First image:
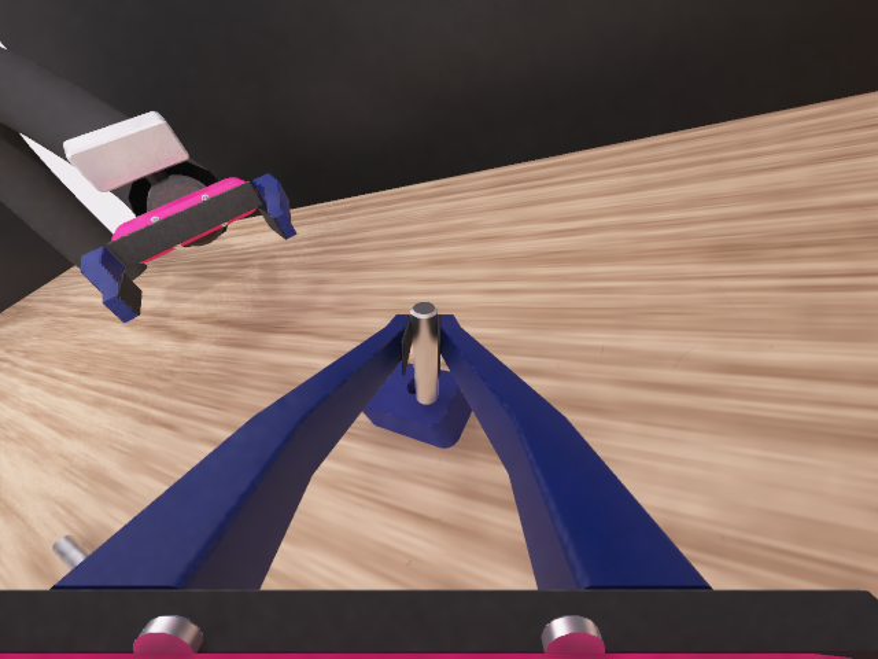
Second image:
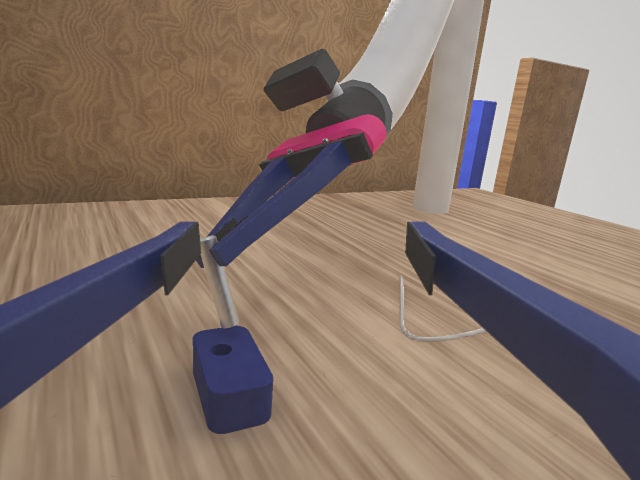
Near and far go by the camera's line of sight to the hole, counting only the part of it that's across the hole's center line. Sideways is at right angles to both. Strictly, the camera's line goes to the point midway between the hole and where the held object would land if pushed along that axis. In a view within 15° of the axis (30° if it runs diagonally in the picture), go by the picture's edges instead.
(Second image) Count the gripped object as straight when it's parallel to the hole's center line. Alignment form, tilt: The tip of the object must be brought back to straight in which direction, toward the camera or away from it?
The tip must be brought back 12° away from the camera.
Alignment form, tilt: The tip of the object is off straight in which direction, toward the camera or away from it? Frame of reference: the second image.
The tip is off straight by 12° toward the camera.
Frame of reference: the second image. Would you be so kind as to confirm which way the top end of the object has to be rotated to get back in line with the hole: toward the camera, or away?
Toward
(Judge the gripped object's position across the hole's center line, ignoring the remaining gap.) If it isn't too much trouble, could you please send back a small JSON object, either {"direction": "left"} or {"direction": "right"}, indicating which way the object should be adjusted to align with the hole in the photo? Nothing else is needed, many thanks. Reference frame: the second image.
{"direction": "left"}
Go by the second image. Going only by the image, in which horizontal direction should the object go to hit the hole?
Leftward
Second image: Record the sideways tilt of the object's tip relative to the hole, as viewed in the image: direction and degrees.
Right, 16°
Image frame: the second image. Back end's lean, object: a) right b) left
b
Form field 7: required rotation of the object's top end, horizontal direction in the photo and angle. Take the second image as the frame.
Right, 16°
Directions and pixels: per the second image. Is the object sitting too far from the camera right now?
Yes
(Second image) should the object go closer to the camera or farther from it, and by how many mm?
closer to the camera, 14.8 mm
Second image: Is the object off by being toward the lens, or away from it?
Away from the lens, 14.8 mm.
